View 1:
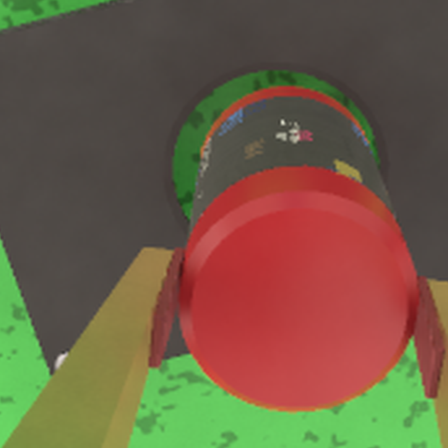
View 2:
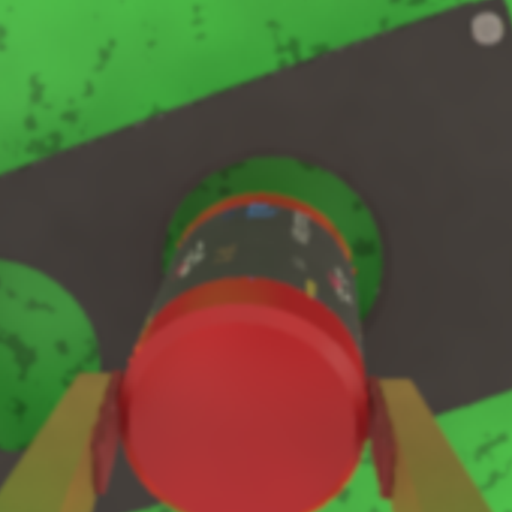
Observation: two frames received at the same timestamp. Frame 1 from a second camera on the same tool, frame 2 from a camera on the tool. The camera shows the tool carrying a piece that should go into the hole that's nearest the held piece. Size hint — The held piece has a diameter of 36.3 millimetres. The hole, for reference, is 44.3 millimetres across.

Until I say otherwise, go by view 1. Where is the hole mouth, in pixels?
(276, 172)
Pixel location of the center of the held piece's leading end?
(286, 167)
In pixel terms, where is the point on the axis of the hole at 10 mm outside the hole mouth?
(277, 187)
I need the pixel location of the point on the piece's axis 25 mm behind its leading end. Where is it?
(290, 208)
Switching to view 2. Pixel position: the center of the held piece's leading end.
(262, 279)
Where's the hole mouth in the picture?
(272, 266)
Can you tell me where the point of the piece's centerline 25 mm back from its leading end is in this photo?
(256, 322)
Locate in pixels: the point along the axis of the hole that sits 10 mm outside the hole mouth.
(270, 281)
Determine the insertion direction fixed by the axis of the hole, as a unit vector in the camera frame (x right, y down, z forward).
[0.03, -0.25, 0.97]
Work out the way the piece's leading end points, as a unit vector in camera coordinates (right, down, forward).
[0.04, -0.25, 0.97]
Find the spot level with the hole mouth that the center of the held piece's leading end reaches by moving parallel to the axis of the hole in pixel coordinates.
(263, 275)
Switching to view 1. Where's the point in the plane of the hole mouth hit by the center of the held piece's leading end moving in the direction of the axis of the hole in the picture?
(285, 163)
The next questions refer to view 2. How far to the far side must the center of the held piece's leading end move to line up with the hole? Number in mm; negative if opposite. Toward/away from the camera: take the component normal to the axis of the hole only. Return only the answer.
-2
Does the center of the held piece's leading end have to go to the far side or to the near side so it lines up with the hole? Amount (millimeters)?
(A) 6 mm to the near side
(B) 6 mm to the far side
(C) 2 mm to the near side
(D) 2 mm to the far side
C
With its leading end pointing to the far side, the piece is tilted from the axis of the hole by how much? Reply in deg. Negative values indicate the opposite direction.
0
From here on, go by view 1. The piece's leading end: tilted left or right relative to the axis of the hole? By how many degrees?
1° left
